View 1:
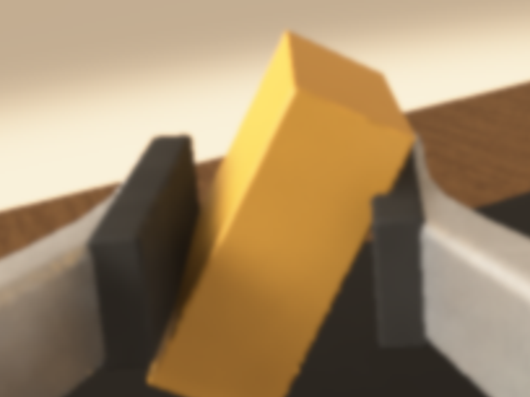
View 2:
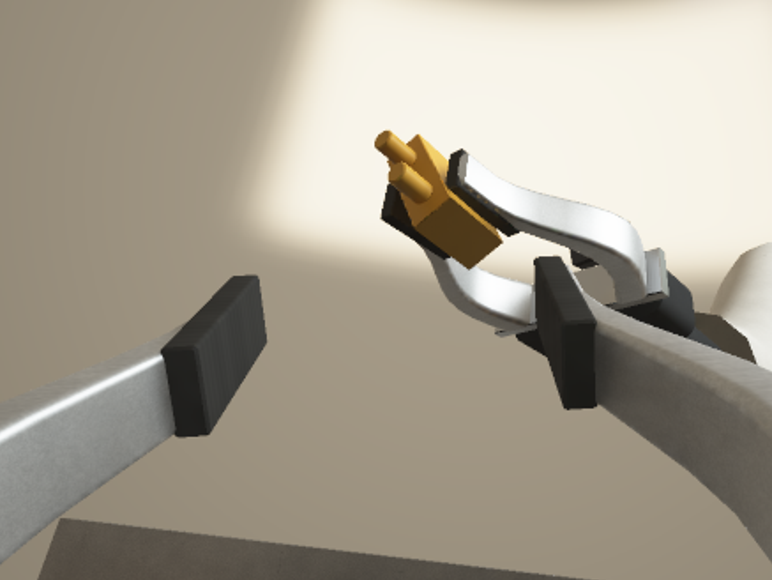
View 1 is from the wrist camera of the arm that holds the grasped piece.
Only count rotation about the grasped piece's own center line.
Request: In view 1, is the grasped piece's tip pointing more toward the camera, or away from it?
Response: Away
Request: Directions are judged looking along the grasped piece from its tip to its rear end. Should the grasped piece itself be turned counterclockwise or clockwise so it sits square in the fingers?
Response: Clockwise
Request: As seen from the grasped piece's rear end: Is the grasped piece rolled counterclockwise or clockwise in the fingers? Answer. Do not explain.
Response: Clockwise
